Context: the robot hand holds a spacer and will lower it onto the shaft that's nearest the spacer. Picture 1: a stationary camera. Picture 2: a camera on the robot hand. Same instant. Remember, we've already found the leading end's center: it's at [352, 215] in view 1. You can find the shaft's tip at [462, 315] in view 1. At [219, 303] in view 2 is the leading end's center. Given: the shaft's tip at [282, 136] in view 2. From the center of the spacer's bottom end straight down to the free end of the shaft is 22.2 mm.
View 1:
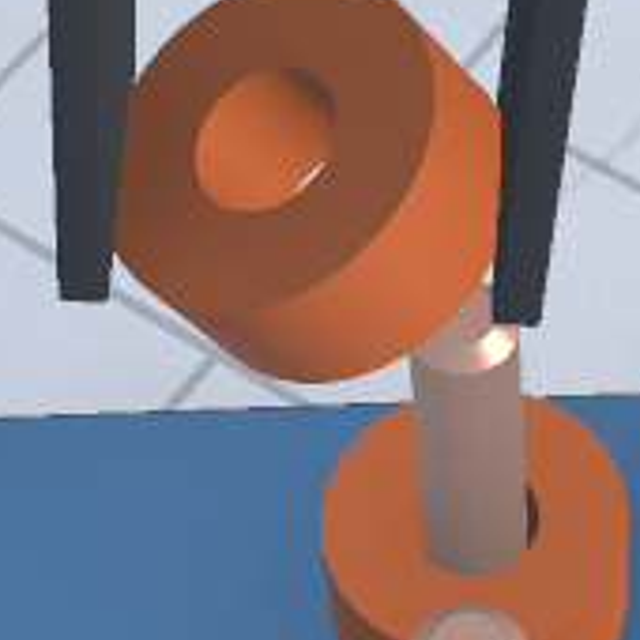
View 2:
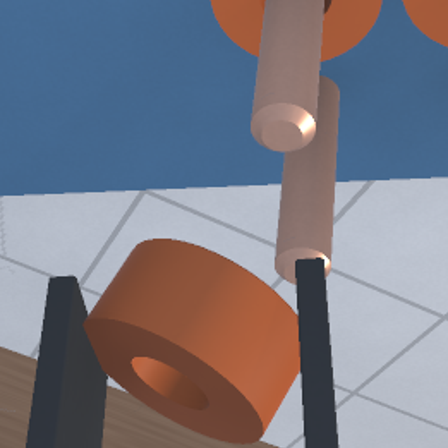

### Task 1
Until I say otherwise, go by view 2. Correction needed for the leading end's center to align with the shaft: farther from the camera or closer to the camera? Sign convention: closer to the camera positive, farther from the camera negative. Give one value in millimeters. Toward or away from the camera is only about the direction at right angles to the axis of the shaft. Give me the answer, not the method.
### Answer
7.6
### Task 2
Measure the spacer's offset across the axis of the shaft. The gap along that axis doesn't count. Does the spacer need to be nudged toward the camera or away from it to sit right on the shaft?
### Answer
Toward it
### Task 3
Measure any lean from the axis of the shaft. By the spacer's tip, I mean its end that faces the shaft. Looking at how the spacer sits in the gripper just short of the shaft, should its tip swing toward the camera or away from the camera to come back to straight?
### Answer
Its tip should swing 12° away from the camera.
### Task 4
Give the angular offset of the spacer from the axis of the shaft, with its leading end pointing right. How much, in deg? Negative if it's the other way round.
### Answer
23
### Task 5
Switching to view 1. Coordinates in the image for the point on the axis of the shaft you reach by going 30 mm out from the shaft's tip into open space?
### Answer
[447, 68]
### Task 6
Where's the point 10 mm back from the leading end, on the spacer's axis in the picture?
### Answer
[280, 151]
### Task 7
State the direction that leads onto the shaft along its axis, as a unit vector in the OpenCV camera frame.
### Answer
[-0.01, 0.65, 0.76]
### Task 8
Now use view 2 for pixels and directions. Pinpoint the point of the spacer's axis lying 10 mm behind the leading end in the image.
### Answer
[178, 369]
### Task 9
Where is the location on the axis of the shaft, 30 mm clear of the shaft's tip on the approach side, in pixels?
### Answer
[264, 321]
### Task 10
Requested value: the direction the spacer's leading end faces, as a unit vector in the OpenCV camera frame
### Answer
[0.50, -0.79, 0.37]
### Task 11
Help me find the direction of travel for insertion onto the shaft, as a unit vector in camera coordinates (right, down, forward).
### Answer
[0.12, -0.79, 0.60]
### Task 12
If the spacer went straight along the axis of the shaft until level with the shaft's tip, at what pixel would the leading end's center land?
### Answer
[236, 174]
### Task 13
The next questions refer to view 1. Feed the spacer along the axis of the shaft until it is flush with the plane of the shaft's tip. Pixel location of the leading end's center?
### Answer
[369, 391]
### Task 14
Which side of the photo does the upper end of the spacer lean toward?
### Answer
The left.
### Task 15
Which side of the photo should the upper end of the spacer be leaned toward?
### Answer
The right.
